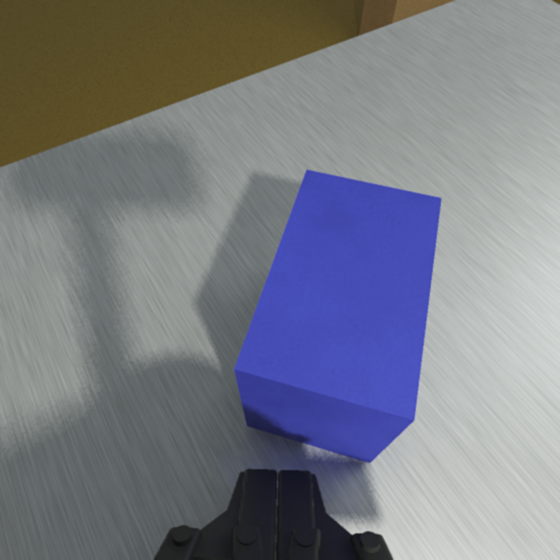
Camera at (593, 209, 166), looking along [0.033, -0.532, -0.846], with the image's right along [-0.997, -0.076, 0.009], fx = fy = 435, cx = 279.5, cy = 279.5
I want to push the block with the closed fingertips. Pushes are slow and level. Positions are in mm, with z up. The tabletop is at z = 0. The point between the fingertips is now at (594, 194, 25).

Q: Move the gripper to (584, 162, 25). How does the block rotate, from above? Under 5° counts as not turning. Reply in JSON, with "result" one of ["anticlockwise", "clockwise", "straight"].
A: {"result": "straight"}
